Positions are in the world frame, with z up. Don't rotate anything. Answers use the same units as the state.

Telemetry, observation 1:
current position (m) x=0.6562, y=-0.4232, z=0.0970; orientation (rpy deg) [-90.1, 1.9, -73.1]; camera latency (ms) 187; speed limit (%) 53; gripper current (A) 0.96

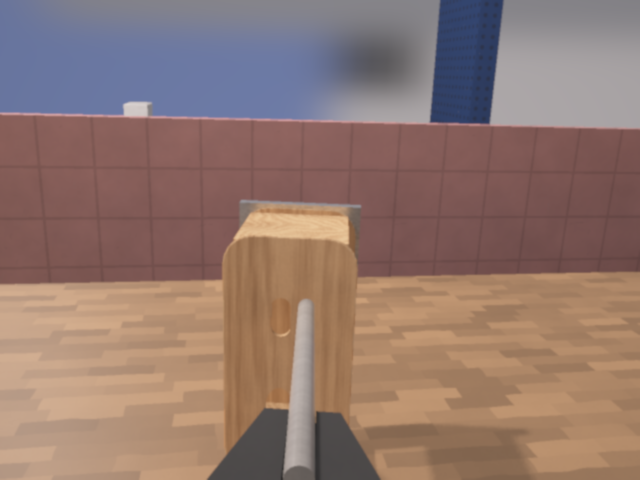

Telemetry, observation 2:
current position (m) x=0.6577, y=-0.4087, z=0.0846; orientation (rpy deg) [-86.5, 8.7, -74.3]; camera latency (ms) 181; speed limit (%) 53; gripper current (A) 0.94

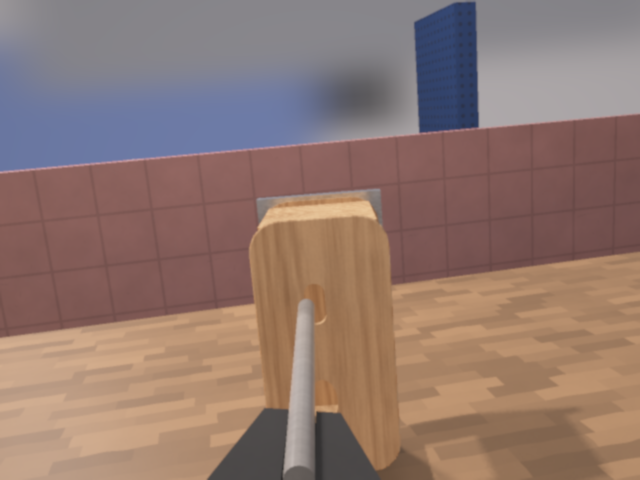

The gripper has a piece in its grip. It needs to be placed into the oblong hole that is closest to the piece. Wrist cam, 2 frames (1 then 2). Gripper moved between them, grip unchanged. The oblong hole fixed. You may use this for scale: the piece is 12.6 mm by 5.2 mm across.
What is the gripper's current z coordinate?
0.0846 m

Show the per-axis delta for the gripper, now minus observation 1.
x=0.0015, y=0.0145, z=-0.0124
